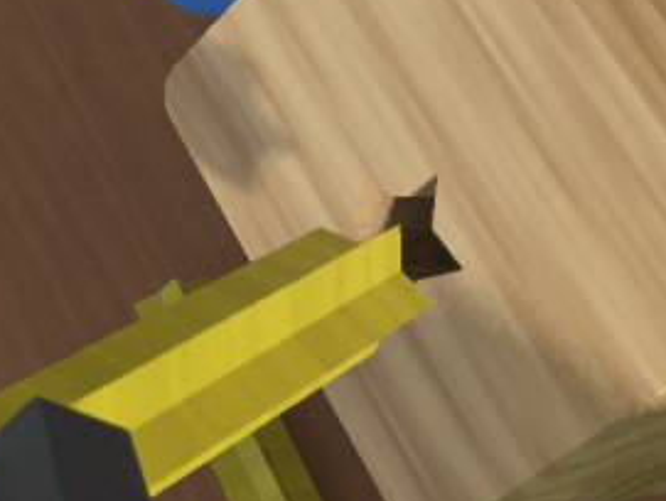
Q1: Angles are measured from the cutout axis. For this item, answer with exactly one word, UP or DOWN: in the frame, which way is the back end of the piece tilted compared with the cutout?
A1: DOWN
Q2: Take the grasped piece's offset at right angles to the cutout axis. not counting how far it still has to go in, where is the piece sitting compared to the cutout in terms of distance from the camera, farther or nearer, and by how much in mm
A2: nearer, 5 mm
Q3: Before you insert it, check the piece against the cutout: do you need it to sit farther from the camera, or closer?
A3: Farther
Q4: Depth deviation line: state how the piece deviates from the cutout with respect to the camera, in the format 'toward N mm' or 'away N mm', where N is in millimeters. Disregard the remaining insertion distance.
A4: toward 5 mm
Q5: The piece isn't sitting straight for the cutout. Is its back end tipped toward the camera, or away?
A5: Toward
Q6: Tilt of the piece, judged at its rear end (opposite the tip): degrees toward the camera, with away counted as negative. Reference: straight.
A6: 9°
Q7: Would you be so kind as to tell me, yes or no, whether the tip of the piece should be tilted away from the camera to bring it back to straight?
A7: No
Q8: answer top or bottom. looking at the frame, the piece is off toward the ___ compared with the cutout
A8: bottom
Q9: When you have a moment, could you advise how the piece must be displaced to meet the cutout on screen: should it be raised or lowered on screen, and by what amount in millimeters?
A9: Raised, 3 mm
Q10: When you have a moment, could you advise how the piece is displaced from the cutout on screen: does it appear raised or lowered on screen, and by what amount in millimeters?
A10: Lowered, 3 mm
